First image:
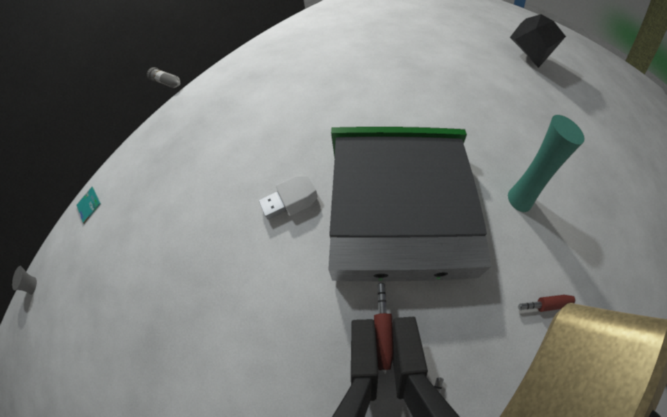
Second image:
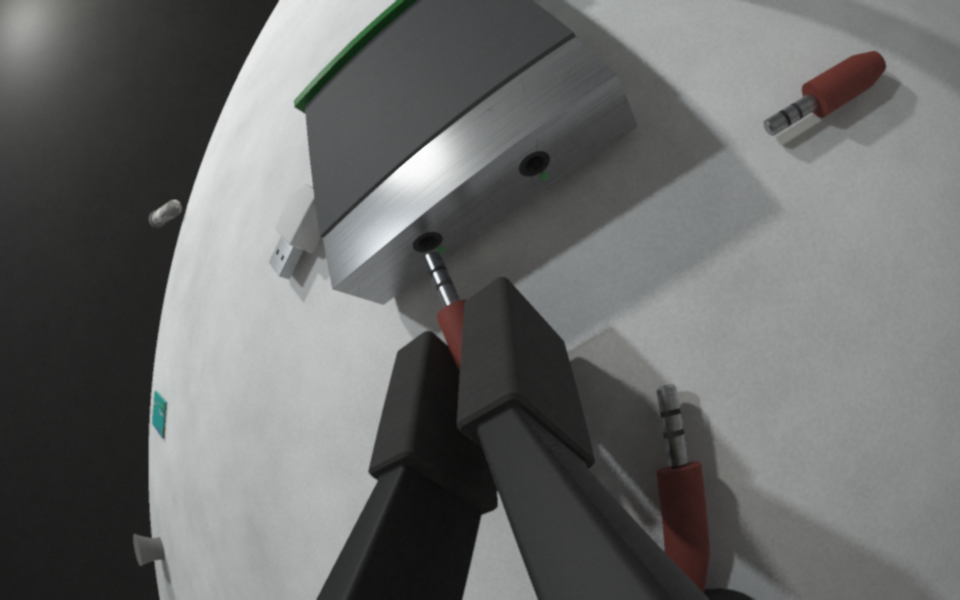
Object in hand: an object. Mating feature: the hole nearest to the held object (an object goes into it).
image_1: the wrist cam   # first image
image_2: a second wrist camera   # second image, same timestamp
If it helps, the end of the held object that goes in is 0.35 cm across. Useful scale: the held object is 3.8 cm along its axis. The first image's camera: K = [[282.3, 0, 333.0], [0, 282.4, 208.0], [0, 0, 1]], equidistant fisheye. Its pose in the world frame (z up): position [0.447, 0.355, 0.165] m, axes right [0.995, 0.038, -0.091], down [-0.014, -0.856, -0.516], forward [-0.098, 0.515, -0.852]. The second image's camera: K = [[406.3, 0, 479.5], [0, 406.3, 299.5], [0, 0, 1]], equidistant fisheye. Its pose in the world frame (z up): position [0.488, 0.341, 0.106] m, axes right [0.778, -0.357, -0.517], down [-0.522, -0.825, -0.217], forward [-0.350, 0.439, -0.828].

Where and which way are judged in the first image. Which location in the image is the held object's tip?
(381, 283)
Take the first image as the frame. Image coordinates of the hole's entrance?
(381, 275)
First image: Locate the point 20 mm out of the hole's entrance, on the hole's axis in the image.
(381, 320)
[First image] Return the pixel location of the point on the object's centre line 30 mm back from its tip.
(384, 351)
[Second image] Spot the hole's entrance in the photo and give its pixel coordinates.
(427, 242)
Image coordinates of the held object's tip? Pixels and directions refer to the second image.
(431, 255)
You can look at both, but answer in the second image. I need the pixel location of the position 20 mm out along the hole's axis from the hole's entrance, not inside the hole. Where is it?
(457, 323)
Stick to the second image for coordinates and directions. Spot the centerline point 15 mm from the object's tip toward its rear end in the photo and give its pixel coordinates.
(457, 315)
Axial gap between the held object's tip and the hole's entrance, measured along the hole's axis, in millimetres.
4 mm
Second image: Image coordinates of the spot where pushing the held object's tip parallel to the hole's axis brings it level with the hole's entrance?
(426, 241)
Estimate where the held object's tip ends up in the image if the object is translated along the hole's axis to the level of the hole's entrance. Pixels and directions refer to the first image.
(381, 275)
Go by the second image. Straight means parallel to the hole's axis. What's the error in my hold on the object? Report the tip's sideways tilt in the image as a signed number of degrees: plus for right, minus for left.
-3°
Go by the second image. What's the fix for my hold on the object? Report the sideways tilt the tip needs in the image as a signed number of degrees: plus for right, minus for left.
3°
